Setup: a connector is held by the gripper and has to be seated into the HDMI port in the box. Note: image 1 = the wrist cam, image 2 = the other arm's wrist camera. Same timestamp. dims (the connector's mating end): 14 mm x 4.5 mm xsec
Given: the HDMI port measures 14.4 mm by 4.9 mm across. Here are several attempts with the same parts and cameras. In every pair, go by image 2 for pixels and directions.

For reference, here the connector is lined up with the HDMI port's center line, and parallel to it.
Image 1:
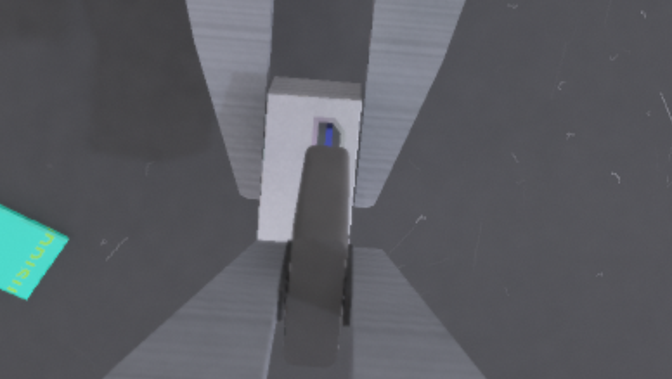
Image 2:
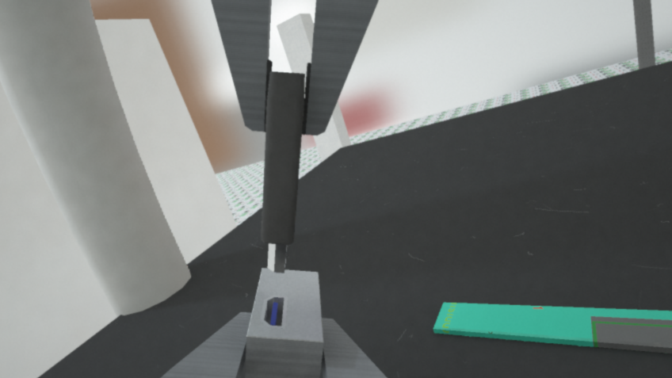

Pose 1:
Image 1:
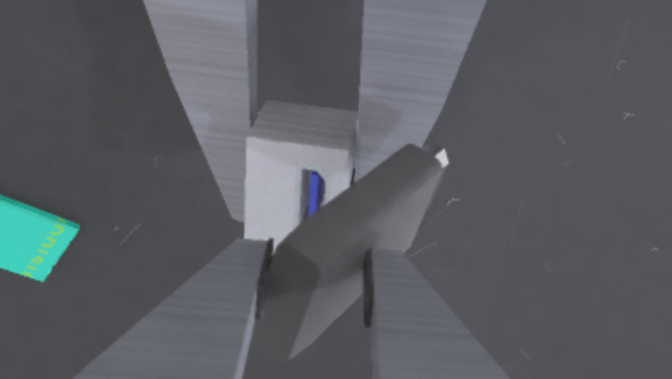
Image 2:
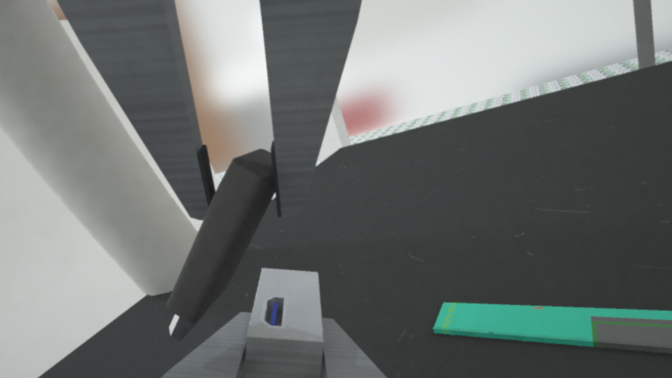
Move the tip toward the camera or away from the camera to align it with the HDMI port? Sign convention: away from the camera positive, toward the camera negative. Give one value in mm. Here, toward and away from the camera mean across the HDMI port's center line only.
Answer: 6
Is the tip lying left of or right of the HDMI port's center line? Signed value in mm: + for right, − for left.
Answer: -23
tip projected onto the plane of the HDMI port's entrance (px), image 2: (186, 325)
